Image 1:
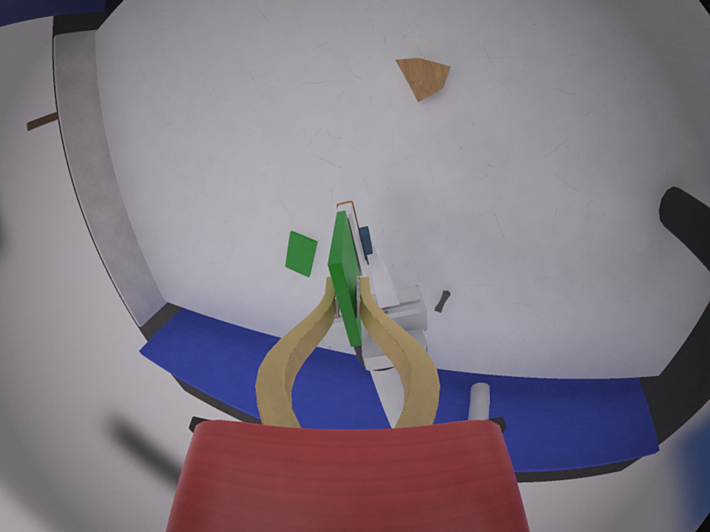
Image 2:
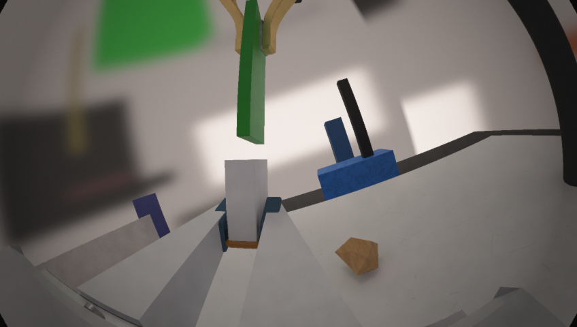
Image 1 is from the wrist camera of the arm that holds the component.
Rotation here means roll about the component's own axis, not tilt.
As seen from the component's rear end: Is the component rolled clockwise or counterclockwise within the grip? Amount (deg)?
counterclockwise, 12 deg
